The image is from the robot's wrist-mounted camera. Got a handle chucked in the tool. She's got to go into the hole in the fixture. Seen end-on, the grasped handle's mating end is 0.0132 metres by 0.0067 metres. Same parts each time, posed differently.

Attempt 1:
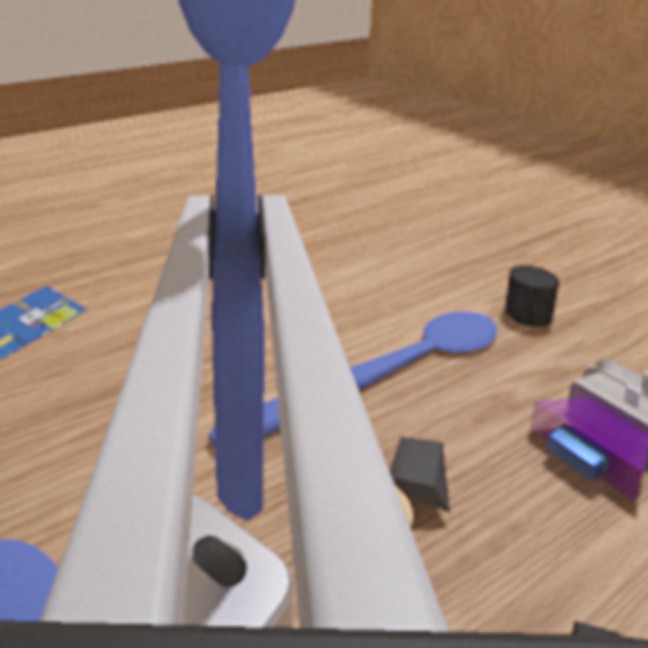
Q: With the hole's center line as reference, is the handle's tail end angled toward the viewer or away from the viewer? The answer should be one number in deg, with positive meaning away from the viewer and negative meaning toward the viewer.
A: -1
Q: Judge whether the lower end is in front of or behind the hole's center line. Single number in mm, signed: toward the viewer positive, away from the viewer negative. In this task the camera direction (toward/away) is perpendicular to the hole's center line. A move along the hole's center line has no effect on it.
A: -6.5
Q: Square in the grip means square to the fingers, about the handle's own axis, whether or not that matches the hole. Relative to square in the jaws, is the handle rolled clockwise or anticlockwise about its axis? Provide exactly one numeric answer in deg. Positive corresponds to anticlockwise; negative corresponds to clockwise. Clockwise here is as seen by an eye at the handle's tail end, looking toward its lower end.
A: -29
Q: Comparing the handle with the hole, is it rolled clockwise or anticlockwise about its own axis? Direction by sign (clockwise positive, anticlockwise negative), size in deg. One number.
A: -11
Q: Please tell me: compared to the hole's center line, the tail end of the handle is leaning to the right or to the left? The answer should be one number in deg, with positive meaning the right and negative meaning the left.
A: 0
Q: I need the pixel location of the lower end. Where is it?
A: (240, 510)
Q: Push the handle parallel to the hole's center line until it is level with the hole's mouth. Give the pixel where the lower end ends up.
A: (240, 536)

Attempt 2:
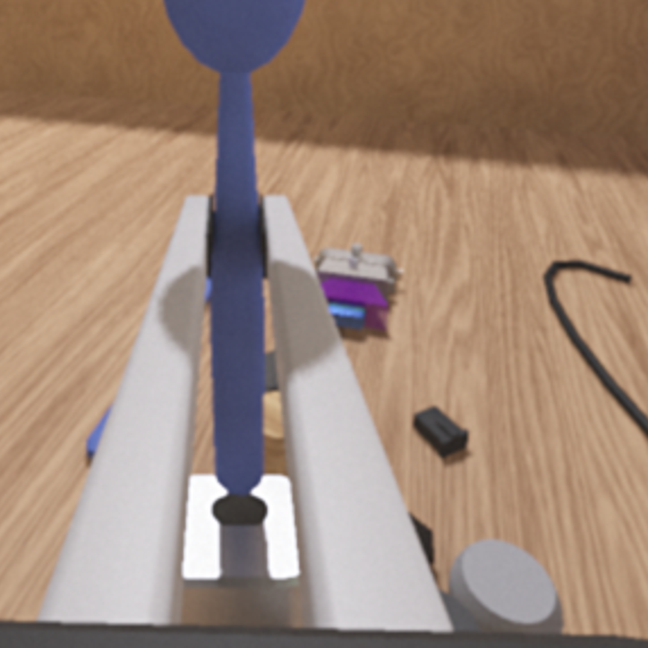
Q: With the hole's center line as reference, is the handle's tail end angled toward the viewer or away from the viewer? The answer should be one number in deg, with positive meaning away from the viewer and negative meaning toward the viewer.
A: -7
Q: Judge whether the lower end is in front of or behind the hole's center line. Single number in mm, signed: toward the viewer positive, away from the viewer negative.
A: -5.3
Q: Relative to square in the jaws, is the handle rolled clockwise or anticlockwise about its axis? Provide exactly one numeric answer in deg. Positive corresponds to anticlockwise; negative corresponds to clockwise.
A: 0
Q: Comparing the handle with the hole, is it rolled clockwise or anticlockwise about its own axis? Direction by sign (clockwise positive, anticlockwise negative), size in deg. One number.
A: 2
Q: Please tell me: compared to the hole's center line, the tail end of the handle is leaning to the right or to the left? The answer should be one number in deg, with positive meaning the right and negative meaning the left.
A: 0
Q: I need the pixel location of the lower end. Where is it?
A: (239, 487)
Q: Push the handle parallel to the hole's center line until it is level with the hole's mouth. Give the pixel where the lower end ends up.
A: (239, 492)

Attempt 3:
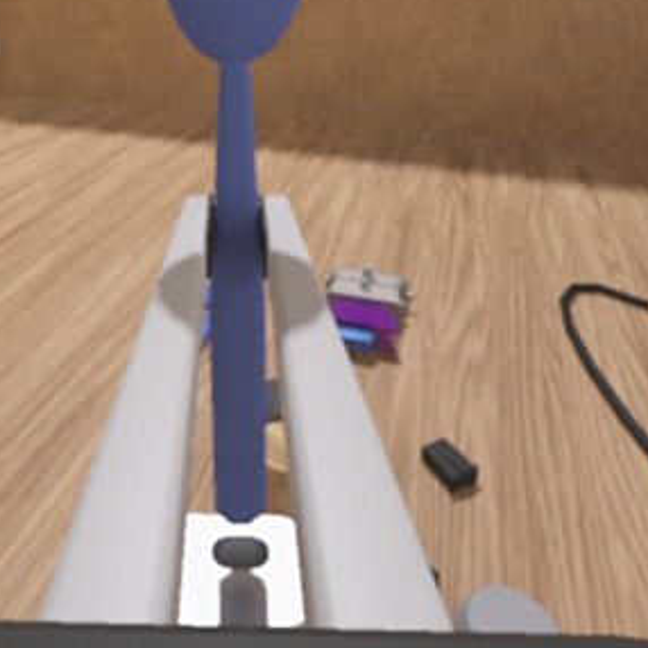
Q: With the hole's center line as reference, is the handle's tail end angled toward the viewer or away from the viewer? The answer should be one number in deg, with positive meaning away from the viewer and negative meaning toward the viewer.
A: 0
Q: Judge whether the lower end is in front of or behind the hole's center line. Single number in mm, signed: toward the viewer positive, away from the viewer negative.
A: 0.0
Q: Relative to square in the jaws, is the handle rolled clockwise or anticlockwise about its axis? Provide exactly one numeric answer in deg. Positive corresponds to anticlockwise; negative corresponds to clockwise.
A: 0
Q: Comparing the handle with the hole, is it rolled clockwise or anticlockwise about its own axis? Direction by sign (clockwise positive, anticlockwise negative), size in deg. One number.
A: 0
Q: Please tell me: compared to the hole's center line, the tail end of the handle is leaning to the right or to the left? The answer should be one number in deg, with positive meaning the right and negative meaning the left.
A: 0
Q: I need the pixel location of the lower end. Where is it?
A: (240, 518)
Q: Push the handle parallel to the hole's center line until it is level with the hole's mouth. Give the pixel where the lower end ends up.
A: (240, 551)

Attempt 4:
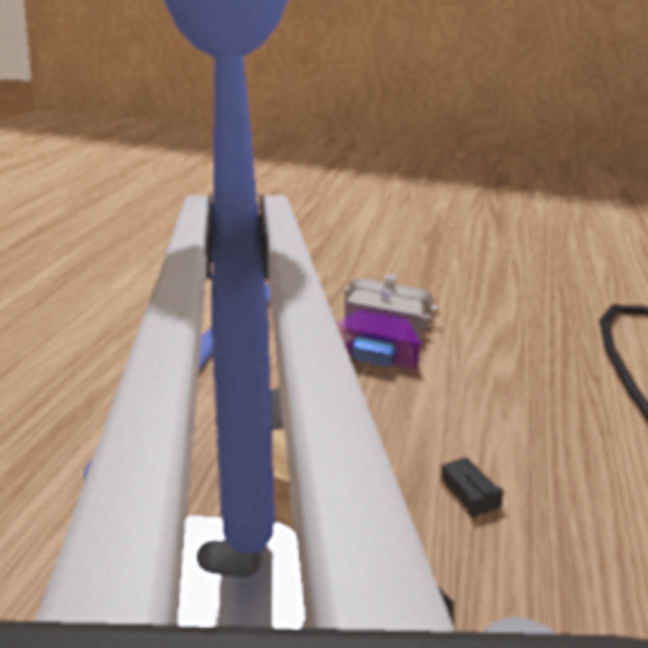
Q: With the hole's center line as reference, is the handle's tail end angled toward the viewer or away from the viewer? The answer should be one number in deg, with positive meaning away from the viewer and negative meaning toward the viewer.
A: 3
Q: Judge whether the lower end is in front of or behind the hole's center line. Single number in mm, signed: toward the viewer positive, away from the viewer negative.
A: -3.0
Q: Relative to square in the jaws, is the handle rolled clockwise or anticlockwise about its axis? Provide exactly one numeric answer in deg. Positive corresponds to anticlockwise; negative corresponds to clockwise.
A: 0
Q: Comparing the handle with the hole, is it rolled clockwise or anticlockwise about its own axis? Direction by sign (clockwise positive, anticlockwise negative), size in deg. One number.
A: -3
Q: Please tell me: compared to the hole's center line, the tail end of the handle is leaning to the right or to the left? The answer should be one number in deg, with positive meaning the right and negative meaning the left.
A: -2
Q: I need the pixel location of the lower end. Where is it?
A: (248, 545)
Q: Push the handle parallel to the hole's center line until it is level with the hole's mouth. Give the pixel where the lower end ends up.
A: (248, 546)

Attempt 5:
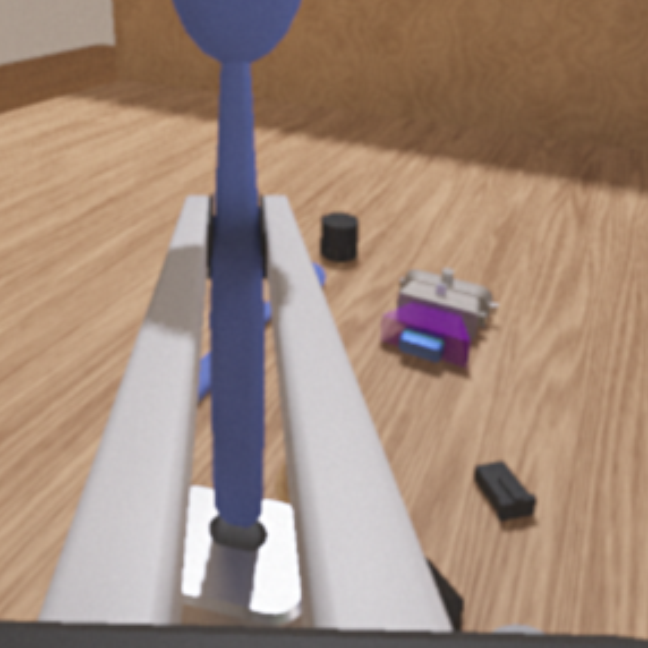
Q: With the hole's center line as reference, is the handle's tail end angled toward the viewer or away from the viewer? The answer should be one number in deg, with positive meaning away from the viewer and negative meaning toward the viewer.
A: 0
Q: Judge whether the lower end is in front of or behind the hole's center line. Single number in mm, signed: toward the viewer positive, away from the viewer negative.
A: -1.2
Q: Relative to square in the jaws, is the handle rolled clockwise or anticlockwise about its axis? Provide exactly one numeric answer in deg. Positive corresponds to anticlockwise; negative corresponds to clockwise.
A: -12
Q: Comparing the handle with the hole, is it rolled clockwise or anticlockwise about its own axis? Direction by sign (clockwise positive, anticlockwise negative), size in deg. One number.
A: 0
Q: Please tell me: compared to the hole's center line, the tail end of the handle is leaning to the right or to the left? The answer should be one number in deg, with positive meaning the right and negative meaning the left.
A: 0
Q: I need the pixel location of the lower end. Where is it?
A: (238, 518)
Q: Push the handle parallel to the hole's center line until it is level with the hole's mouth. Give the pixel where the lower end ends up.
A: (238, 526)

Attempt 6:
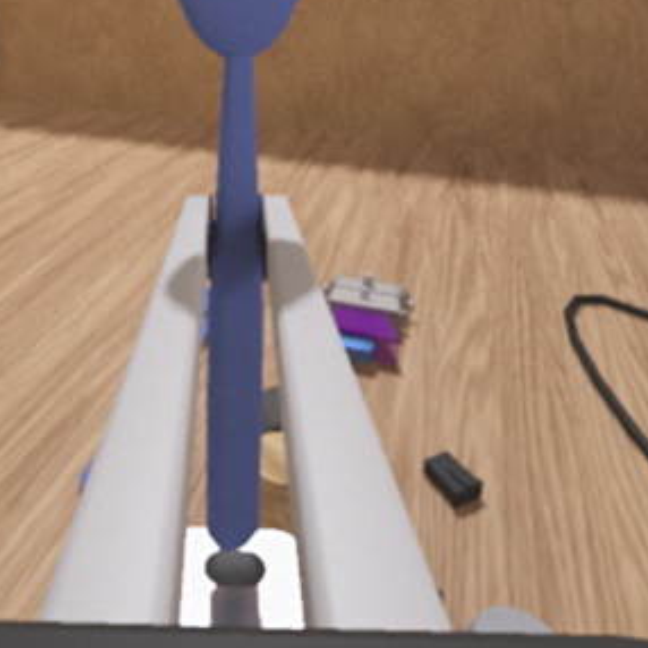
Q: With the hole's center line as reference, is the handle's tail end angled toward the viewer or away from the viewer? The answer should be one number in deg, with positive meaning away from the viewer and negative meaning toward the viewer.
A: 4
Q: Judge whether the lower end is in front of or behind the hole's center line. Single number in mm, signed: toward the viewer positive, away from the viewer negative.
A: 0.0
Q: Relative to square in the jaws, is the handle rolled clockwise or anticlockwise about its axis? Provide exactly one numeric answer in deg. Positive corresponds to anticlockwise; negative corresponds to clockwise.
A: 17
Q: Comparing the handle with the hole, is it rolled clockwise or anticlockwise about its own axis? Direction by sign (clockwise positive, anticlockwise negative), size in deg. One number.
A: -17
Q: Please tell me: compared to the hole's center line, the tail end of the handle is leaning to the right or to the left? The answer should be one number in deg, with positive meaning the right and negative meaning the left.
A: 1
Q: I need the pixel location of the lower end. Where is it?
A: (232, 542)
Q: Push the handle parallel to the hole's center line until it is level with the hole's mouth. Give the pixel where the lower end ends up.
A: (232, 567)

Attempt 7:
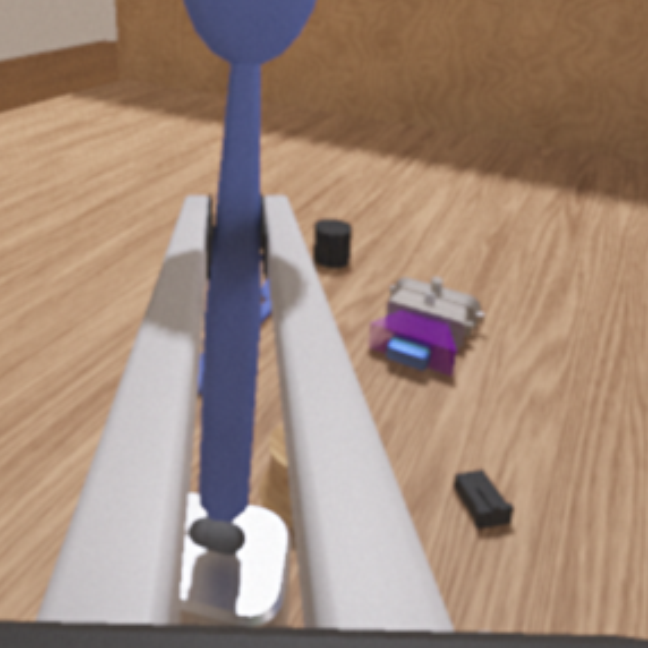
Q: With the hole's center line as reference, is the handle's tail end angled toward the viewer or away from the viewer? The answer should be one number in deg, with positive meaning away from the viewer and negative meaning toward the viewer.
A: -1
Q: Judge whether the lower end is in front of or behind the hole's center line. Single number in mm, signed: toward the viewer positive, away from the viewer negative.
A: 1.1
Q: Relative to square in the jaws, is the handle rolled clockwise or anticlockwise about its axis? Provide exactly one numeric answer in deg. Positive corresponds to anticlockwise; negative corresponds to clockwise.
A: -3
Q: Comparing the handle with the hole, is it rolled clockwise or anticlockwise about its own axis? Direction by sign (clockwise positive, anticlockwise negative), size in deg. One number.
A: -10
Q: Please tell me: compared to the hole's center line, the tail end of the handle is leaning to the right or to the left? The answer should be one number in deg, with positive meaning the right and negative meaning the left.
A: 2
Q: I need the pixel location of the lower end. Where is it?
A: (222, 514)
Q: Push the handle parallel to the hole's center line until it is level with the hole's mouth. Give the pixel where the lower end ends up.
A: (222, 538)

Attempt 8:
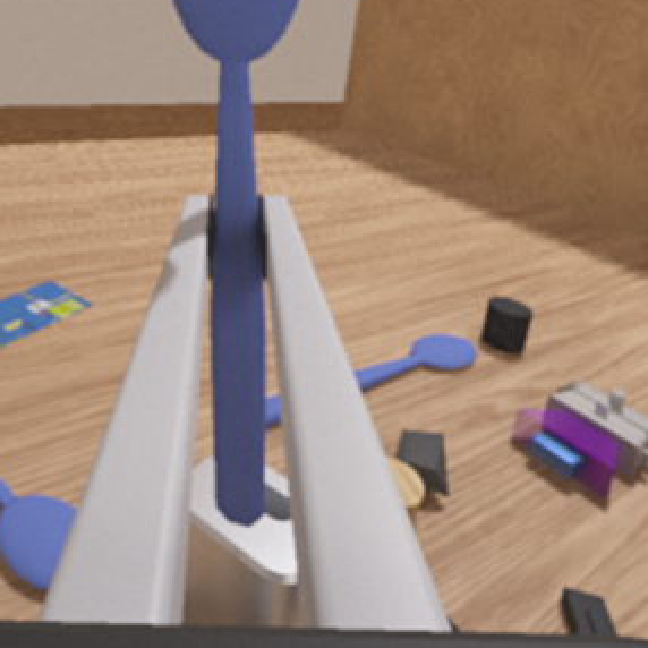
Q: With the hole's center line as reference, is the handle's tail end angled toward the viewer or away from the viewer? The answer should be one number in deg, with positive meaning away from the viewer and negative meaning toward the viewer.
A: -6
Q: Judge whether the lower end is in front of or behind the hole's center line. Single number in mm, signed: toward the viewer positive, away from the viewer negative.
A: 15.1
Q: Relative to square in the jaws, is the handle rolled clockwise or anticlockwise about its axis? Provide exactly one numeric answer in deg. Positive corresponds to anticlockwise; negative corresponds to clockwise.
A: -17
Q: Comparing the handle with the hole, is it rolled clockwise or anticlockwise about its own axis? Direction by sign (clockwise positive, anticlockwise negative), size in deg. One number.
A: -20
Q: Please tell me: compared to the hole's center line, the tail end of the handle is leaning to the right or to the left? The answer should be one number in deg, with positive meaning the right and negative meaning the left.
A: -6
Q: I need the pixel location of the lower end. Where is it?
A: (240, 518)
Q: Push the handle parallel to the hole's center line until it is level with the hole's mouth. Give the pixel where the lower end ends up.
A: (237, 539)
